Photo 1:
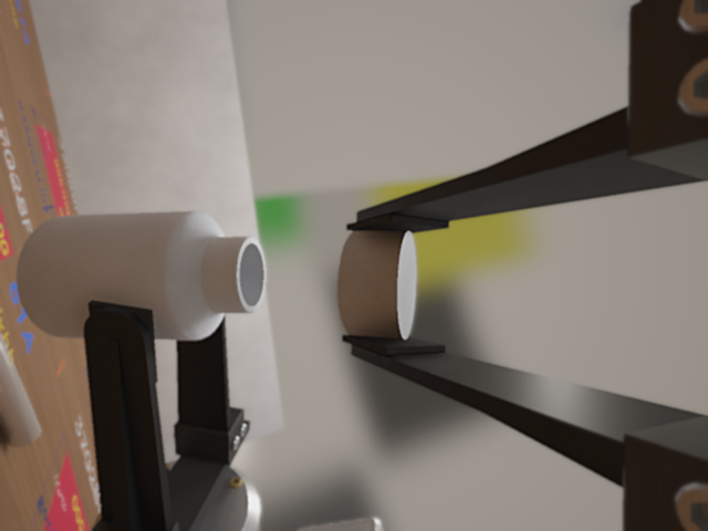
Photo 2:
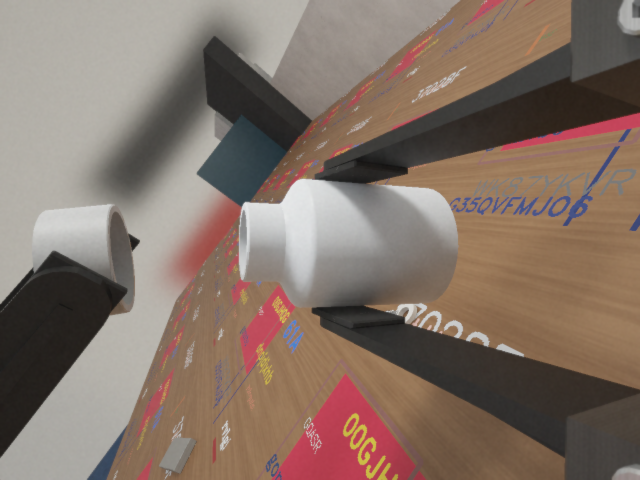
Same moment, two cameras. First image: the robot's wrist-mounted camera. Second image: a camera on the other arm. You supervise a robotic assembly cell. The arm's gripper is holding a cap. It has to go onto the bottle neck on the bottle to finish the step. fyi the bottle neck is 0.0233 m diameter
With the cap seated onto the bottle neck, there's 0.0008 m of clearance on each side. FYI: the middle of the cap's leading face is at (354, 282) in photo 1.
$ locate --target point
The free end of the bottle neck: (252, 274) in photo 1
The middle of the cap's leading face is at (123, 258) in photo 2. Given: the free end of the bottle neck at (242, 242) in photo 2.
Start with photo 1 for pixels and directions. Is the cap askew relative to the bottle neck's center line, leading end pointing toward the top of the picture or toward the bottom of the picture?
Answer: Up

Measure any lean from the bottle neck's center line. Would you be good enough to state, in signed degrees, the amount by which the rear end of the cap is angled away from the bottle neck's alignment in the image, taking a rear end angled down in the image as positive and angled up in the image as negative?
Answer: +2°

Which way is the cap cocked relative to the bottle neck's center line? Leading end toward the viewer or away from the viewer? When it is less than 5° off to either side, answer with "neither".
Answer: Away

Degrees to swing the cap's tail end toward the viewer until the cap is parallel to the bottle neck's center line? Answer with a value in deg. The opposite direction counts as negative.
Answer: -9

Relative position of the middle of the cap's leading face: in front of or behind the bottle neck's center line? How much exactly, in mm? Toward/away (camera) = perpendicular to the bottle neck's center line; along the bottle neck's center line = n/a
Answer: In front, 4 mm

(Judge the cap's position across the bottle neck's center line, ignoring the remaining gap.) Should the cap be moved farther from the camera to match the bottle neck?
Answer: Yes

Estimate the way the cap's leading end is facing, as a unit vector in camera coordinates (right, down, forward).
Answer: [-0.96, -0.03, 0.29]

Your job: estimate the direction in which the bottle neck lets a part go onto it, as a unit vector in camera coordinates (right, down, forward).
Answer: [-0.99, 0.01, 0.15]

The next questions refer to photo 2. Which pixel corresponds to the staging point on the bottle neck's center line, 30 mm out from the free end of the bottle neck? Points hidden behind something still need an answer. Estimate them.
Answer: (129, 239)

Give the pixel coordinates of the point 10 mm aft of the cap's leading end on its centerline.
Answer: (80, 263)

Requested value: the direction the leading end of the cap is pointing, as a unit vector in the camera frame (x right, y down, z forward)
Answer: [0.95, -0.13, 0.29]

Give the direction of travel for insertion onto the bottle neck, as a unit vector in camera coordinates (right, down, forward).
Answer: [0.95, 0.02, 0.31]

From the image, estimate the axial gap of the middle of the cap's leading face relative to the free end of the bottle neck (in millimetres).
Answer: 31 mm

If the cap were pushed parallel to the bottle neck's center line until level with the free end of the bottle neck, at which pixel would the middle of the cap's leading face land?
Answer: (242, 259)

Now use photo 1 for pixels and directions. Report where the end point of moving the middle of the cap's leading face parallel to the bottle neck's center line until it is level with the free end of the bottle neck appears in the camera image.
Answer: (247, 283)

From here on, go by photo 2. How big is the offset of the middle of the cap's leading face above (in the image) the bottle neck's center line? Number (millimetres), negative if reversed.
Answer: -5
